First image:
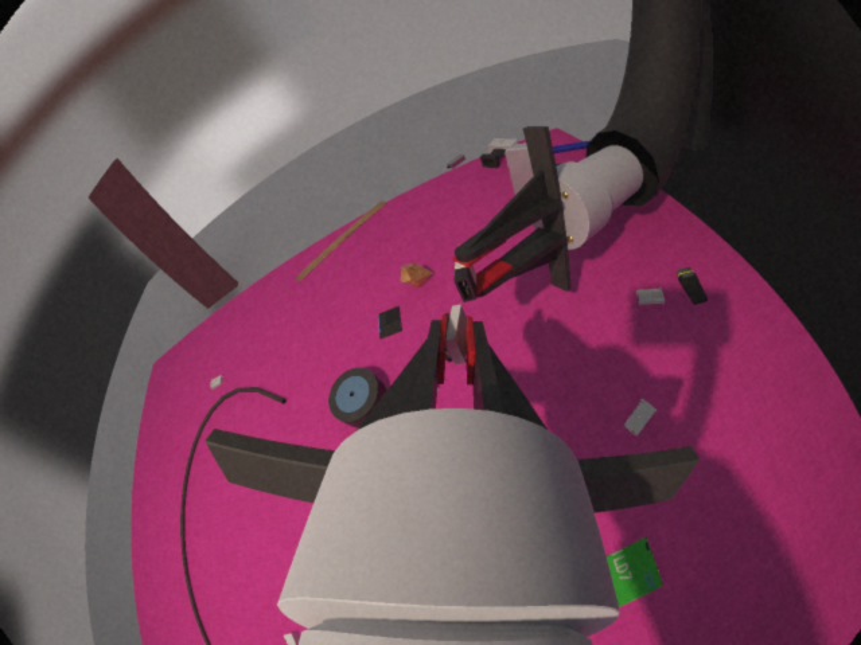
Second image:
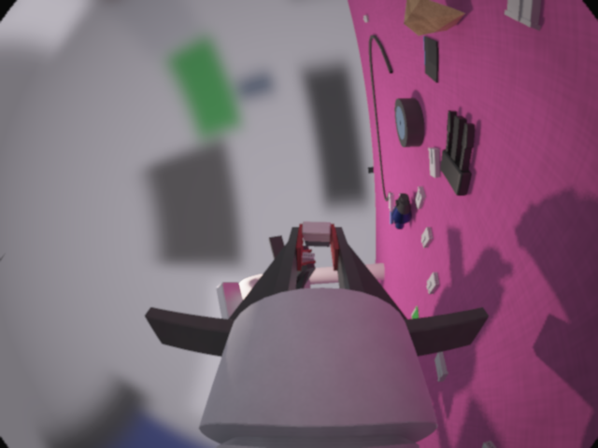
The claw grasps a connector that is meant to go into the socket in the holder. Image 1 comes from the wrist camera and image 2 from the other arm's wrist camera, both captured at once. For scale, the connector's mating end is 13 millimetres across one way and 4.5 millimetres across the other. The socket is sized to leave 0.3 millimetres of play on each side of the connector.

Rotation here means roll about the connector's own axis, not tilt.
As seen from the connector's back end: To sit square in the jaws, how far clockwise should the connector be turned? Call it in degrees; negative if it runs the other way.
+21
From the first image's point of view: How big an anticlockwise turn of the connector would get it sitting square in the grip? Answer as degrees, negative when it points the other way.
-21
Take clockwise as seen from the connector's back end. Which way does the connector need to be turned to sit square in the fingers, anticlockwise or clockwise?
clockwise
